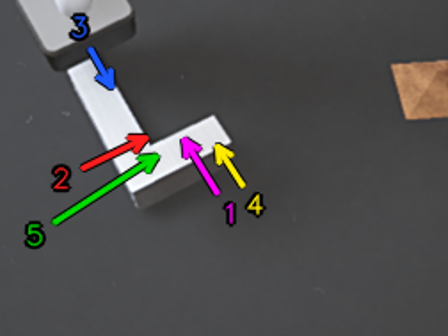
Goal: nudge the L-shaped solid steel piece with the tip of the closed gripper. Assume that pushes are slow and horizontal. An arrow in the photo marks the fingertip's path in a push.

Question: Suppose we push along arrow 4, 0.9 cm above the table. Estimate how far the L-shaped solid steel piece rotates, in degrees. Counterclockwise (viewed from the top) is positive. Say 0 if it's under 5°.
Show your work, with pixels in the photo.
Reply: The push goes from (242, 185) to (217, 146).
In the photo, it goes mostly up.
The center of mass is at (137, 135). Projected to the push's height, it's at (138, 139).
The push's line passes right of the center of mass.
Pushing up, right of the center of mass, turns it counterclockwise.
Answer: 12
